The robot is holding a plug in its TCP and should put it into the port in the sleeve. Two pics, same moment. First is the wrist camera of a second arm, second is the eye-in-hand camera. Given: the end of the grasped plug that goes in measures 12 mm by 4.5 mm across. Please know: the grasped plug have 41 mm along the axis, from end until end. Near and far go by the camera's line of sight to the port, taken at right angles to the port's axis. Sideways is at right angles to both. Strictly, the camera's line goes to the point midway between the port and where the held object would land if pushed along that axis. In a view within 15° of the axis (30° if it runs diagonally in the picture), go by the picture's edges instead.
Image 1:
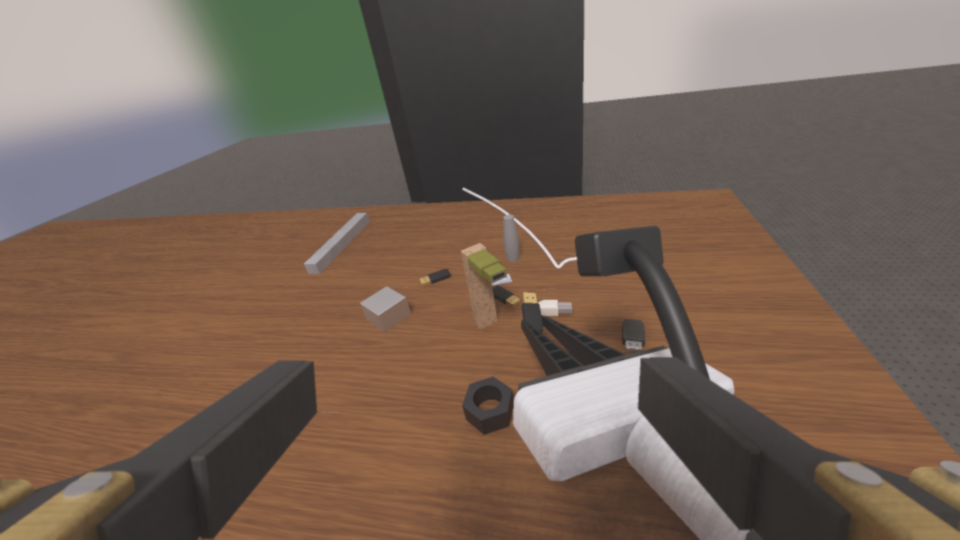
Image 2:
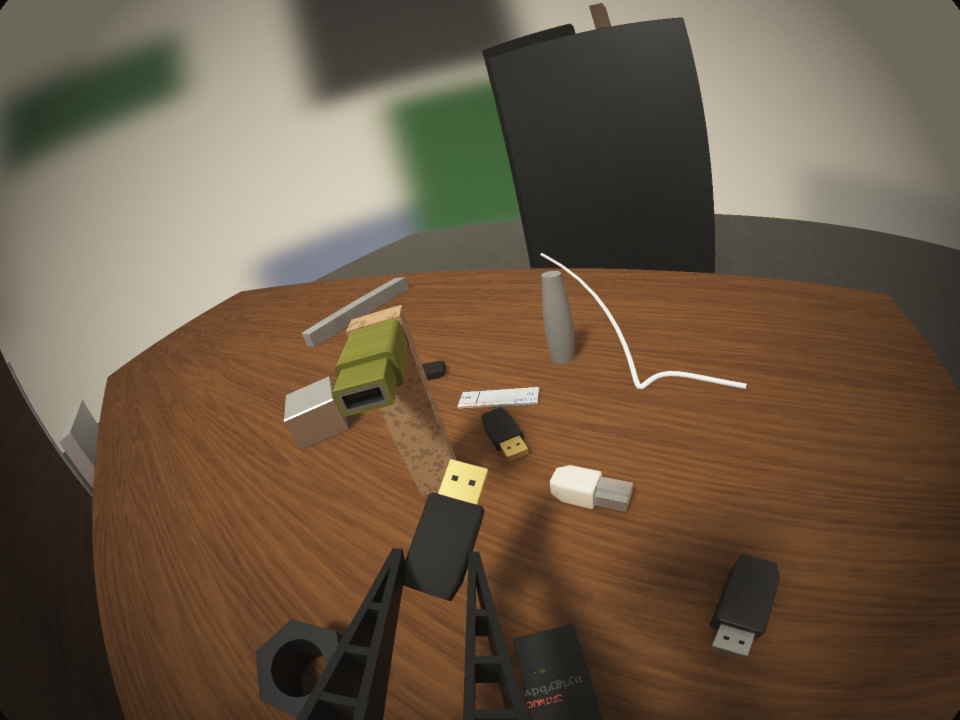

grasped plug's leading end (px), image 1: (528, 294)
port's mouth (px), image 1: (498, 276)
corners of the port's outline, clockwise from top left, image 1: (492, 276), (504, 271), (504, 275), (493, 280)
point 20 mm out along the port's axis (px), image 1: (510, 286)
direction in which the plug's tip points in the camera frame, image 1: [-0.05, -0.78, 0.62]
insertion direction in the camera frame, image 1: [-0.49, -0.43, 0.76]
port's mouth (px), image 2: (362, 398)
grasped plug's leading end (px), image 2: (469, 466)
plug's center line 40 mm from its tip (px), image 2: (427, 591)
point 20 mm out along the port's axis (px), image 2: (352, 442)
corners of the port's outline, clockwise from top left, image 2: (341, 396), (379, 386), (384, 399), (347, 409)
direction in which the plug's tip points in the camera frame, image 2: [0.28, -0.77, 0.58]
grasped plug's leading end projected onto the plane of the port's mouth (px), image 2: (466, 447)
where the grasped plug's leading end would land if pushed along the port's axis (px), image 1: (523, 289)

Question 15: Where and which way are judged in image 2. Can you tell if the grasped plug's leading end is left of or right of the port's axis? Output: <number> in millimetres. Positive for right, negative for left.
32.4

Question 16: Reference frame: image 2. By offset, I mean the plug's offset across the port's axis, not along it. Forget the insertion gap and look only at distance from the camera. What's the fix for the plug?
Move it toward the camera.

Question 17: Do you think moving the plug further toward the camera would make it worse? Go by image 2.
No

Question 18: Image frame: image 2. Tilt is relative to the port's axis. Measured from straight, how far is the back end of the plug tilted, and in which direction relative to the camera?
28°, away from the camera

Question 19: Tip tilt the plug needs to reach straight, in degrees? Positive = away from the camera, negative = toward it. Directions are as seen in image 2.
+28°

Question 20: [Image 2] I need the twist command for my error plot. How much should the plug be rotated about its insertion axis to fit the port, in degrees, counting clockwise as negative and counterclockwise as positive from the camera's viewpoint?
13°

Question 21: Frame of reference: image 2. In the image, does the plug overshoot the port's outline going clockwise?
Yes.

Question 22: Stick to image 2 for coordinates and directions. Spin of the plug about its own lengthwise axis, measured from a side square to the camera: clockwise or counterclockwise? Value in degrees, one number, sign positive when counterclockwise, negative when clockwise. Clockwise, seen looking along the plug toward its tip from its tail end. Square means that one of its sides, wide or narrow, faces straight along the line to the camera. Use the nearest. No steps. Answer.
9

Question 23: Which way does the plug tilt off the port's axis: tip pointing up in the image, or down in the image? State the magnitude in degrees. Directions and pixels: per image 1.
up, 34°

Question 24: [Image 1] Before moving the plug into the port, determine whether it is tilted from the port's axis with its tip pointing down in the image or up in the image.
up
